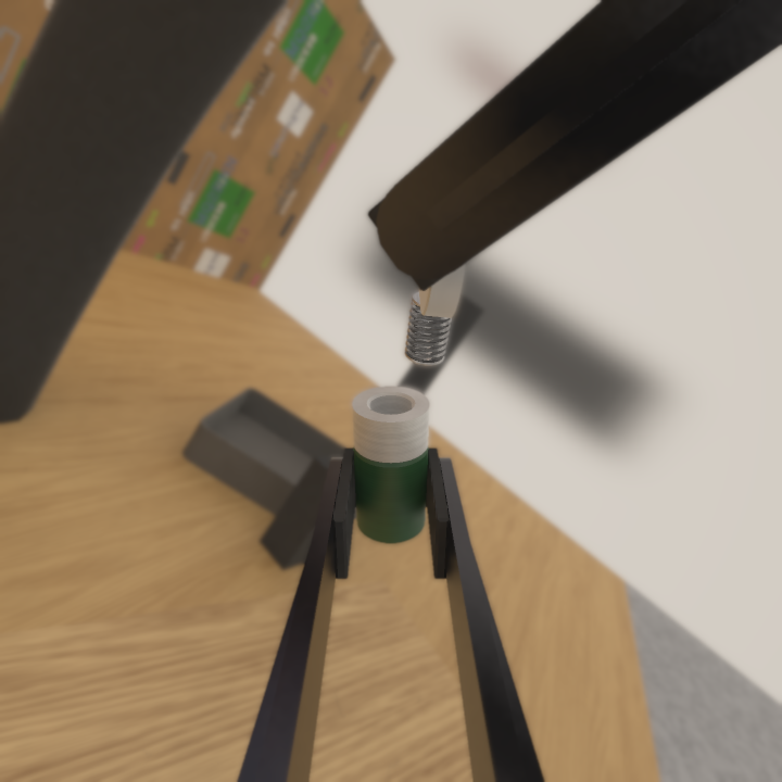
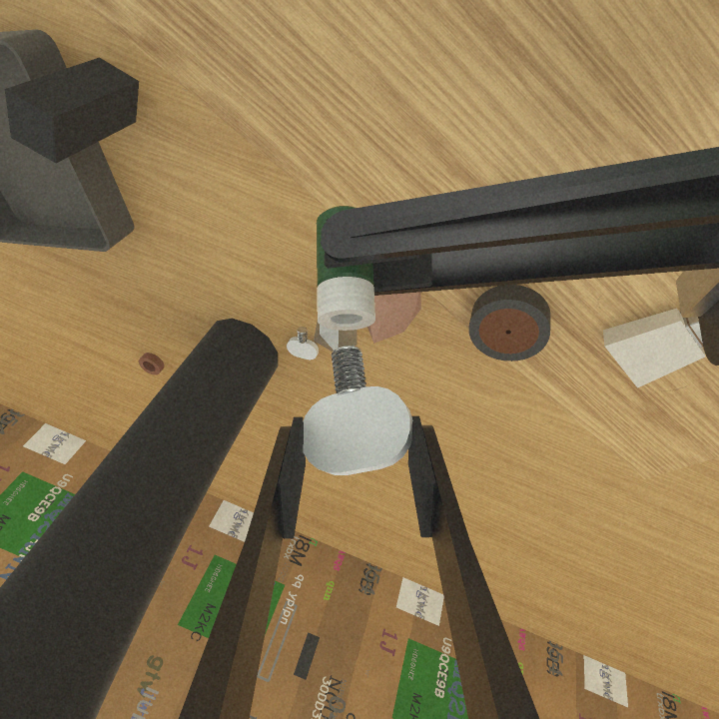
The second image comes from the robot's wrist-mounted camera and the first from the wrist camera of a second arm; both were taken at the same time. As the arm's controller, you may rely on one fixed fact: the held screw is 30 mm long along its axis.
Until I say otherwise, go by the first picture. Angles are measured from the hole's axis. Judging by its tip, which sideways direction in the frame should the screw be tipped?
Right
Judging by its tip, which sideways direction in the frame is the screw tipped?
Left
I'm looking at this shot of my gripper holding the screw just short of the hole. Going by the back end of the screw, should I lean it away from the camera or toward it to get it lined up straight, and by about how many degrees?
Away from the camera, 7°
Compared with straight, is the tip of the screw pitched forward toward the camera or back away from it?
The tip is pitched back away from the camera.
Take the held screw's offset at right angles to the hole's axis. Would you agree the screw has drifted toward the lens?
Yes
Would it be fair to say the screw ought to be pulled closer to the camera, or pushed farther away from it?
pushed
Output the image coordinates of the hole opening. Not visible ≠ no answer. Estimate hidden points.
[391, 402]
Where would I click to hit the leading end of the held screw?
[424, 355]
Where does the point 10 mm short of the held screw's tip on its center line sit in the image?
[431, 307]
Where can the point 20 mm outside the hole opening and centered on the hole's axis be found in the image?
[391, 306]
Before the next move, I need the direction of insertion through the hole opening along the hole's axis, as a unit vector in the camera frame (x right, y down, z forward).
[0.00, 0.89, 0.45]
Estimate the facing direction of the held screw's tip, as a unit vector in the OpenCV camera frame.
[-0.10, 0.83, 0.56]
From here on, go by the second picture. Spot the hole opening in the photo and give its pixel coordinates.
[346, 320]
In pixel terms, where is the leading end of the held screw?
[346, 352]
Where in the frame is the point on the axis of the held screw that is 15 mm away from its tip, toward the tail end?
[353, 409]
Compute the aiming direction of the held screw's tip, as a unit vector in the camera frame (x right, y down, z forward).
[-0.13, -0.91, 0.40]
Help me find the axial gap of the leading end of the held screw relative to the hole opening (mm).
10.9
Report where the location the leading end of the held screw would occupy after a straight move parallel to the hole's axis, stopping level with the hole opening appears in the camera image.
[345, 311]
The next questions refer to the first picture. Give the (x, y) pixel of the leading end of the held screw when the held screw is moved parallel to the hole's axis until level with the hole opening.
[422, 406]
